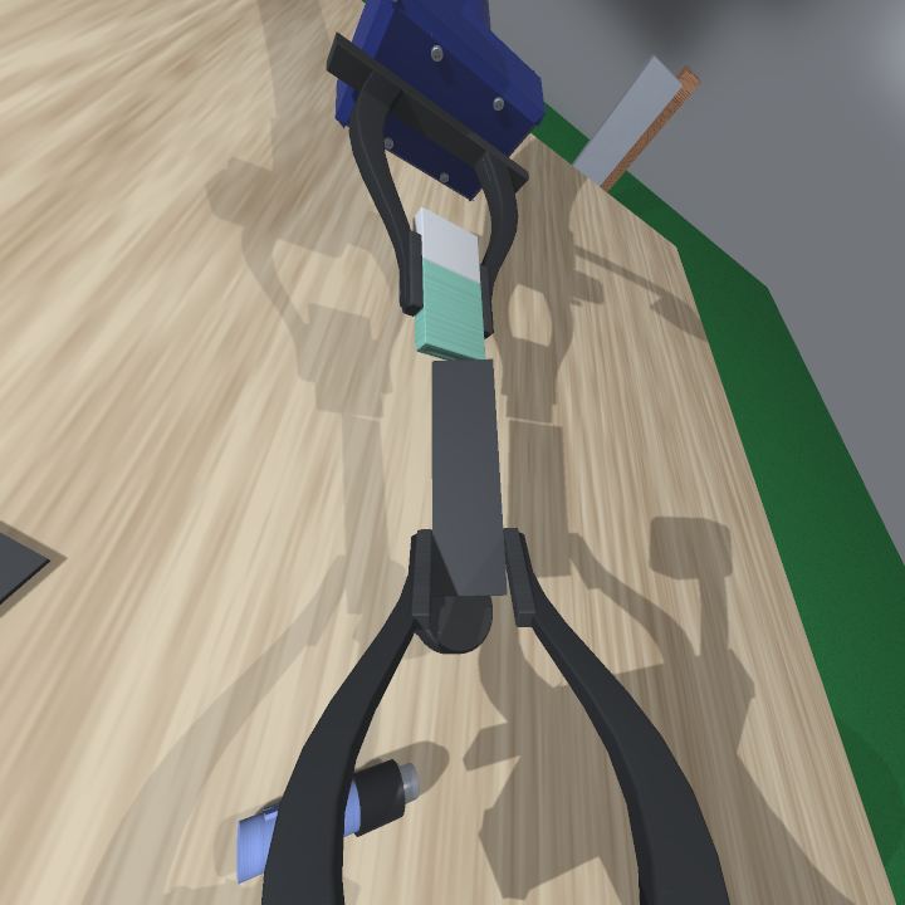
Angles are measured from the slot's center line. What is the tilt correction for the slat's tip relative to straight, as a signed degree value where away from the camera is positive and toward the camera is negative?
-4°
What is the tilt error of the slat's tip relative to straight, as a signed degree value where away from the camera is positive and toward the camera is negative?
+4°
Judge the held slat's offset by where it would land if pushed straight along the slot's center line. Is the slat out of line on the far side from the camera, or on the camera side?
On the far side from the camera, 1.9 mm.
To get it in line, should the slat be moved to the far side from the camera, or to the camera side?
To the camera side, 1.9 mm.
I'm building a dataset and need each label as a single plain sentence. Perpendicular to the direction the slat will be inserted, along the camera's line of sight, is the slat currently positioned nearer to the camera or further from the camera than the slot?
It is positioned further from the camera.
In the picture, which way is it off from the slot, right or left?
right
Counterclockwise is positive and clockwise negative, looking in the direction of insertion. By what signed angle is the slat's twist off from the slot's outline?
+37°
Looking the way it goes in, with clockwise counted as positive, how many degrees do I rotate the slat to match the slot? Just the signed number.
+37
